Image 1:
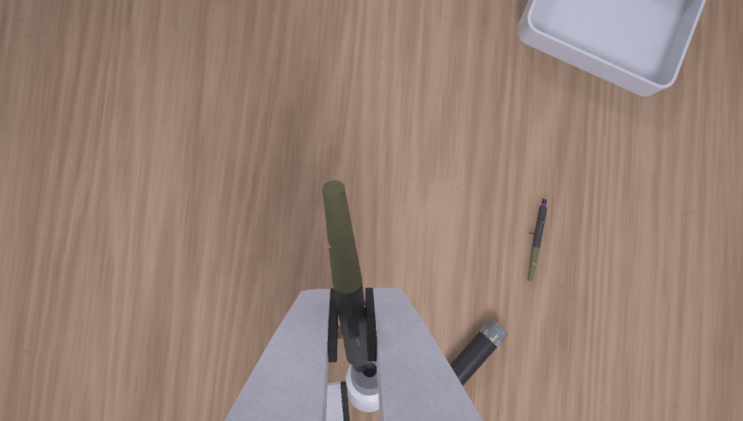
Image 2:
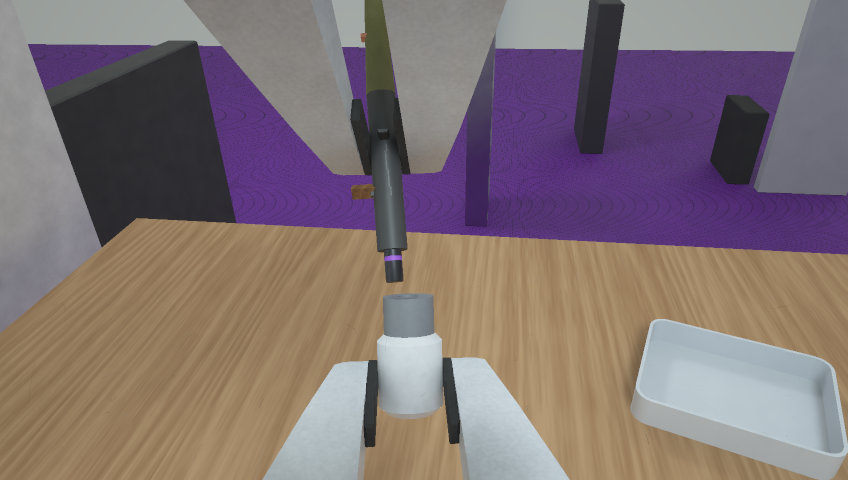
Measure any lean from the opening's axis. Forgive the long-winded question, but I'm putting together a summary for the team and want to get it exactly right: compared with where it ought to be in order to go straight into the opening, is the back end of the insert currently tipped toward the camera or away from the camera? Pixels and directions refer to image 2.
Away

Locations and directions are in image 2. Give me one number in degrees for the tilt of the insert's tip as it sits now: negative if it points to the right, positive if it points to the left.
-3°

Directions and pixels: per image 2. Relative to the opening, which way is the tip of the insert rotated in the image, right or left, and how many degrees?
Right, 3 degrees

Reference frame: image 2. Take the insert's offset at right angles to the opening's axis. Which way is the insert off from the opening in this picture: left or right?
left

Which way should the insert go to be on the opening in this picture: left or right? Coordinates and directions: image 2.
right
